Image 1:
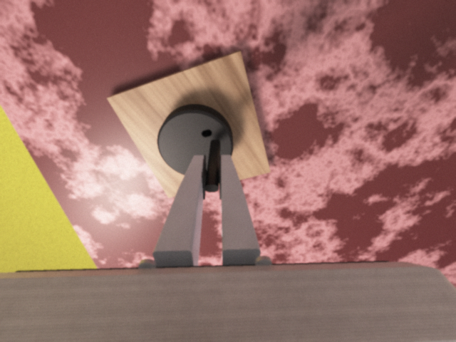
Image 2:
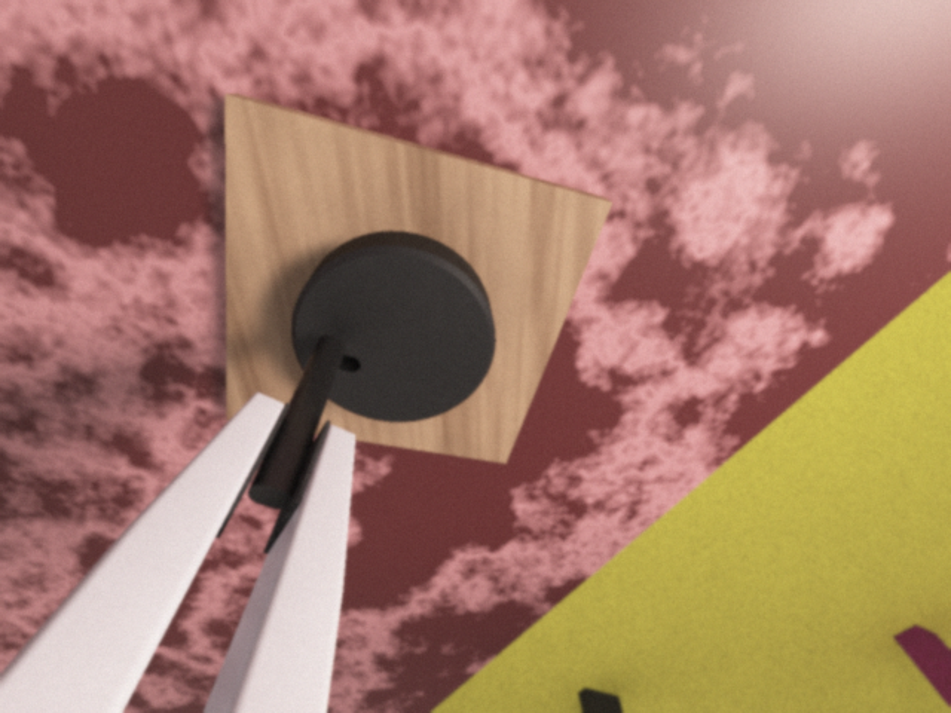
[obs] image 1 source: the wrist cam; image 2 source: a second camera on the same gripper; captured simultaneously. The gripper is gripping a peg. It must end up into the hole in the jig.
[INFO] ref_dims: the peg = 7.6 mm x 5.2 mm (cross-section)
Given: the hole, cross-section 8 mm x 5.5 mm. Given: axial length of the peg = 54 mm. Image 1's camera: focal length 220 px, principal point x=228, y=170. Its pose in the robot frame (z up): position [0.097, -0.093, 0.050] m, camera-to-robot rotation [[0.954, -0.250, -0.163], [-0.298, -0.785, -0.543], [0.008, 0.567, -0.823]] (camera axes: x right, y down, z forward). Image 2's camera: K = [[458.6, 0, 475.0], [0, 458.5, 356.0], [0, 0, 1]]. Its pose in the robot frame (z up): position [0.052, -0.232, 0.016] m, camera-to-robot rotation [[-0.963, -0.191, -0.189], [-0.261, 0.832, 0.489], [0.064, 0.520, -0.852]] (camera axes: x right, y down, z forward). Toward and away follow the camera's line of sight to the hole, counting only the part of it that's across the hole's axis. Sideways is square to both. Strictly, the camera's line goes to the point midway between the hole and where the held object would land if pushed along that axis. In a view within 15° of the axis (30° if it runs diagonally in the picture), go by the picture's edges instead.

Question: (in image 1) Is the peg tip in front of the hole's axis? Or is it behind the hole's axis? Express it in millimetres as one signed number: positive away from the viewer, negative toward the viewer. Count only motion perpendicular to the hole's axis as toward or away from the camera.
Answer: +4.9
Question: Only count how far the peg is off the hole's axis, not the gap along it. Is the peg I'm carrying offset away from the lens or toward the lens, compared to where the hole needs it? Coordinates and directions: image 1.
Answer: It's offset away from the lens.
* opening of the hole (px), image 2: x=346, y=363
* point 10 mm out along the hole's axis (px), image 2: x=340, y=383
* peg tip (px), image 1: x=215, y=142
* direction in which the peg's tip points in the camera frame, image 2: [-0.06, -0.52, 0.85]
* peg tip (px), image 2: x=331, y=345
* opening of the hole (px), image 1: x=206, y=133
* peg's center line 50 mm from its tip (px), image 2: x=276, y=482
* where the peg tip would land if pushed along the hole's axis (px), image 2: x=334, y=339
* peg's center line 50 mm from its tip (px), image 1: x=211, y=184
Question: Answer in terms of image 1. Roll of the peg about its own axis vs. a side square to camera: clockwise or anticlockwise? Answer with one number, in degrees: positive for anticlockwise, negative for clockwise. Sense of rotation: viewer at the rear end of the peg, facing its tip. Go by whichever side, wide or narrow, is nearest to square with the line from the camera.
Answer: +6
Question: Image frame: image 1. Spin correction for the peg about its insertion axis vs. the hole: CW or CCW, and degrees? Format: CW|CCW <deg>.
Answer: CCW 18
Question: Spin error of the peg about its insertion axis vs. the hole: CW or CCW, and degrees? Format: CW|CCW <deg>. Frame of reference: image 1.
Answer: CW 18
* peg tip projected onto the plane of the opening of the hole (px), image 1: x=215, y=140
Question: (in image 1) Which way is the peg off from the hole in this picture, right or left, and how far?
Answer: Right, 7.2 mm
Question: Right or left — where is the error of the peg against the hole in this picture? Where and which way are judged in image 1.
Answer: Right
